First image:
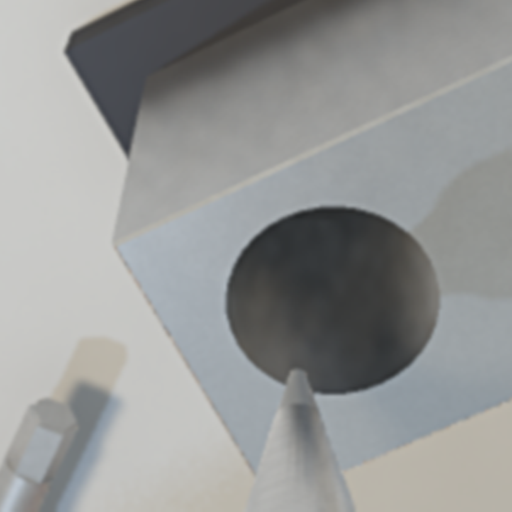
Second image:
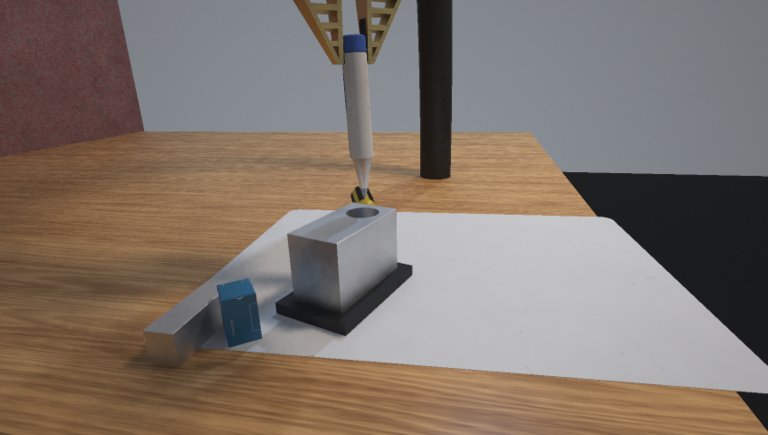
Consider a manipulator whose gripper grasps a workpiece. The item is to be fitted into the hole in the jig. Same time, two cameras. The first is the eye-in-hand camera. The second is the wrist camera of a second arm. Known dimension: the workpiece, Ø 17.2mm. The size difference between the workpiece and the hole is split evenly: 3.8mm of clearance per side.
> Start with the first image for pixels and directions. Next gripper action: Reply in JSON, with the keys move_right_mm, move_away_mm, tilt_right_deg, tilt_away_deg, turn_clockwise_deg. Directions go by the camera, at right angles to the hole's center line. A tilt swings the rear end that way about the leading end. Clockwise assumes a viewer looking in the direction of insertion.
{"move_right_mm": 4.4, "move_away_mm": -2.8, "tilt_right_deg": 0, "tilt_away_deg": -4, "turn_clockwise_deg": 0}

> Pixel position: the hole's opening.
(332, 302)

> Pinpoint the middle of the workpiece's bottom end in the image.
(297, 375)

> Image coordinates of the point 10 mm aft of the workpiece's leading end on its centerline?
(298, 439)

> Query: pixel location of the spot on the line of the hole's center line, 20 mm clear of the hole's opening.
(340, 408)

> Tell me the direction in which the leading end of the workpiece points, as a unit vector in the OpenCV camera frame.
[0.01, -0.36, 0.93]

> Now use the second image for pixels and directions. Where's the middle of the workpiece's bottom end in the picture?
(364, 197)

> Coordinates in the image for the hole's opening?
(362, 212)

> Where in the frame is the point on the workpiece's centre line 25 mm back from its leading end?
(362, 164)

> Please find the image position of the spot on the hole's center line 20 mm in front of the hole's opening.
(361, 186)

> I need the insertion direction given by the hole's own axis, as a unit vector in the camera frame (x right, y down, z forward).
[0.03, 0.95, 0.32]

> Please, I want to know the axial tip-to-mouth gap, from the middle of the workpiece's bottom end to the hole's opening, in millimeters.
9.8

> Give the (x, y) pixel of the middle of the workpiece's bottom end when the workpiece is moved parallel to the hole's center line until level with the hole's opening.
(365, 210)

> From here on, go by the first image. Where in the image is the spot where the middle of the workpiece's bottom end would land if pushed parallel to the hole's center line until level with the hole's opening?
(295, 325)

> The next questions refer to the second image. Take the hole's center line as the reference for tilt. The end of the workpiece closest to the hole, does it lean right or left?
It leans right.

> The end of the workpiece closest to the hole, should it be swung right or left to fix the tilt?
It should be swung left.
